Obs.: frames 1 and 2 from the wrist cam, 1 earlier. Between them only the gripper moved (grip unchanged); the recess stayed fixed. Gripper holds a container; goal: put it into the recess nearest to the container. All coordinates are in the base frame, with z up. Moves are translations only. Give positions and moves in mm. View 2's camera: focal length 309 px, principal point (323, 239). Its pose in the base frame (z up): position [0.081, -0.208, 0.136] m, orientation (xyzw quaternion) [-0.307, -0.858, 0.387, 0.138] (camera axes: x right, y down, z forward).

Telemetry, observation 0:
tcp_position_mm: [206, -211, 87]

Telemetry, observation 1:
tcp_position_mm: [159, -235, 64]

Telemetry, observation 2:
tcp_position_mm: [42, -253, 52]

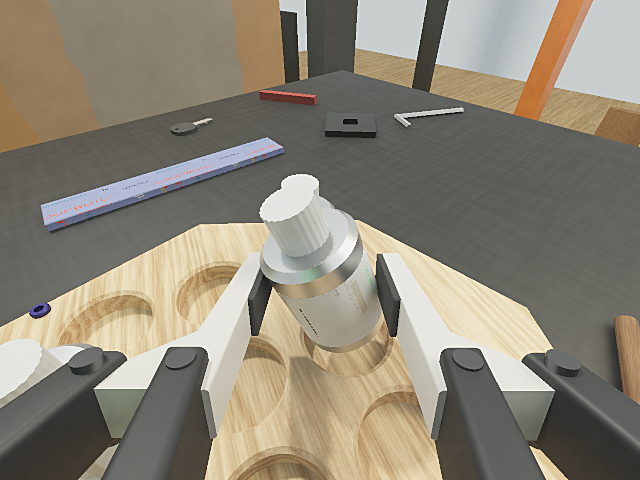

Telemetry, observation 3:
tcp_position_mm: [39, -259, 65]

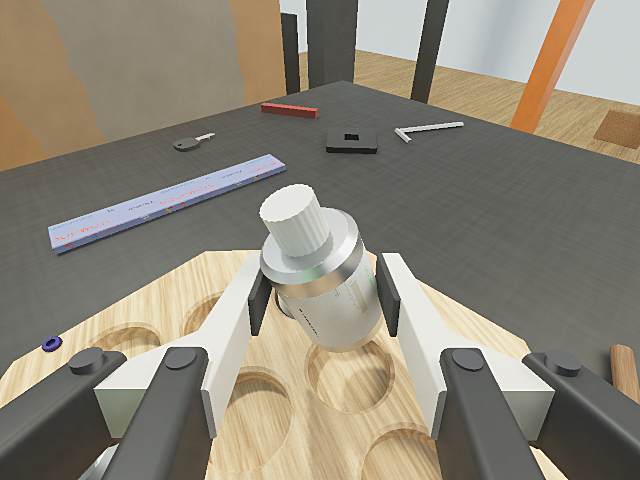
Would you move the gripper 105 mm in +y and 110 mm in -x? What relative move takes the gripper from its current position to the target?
[-110, 105, 0]
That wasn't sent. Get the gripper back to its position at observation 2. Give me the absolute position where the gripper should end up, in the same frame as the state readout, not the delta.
[42, -253, 52]
